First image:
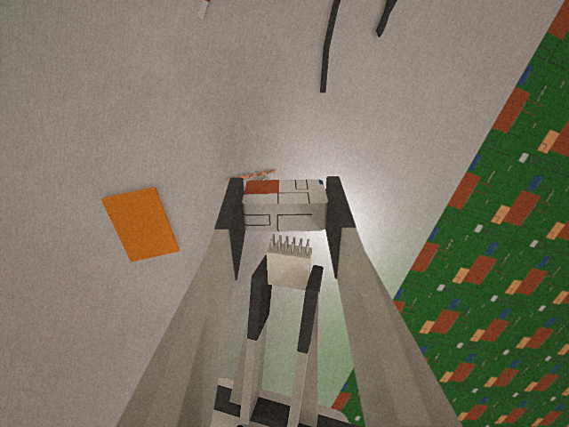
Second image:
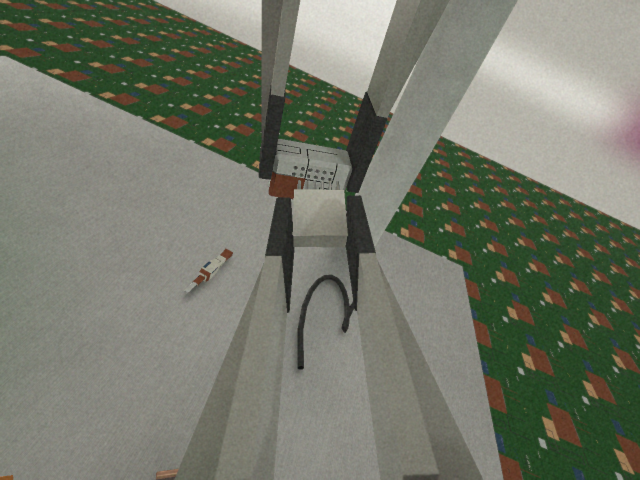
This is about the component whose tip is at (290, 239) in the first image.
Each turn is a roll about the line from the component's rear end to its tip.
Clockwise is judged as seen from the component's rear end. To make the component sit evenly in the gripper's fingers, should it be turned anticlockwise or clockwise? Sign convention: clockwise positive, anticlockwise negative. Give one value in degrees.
-4
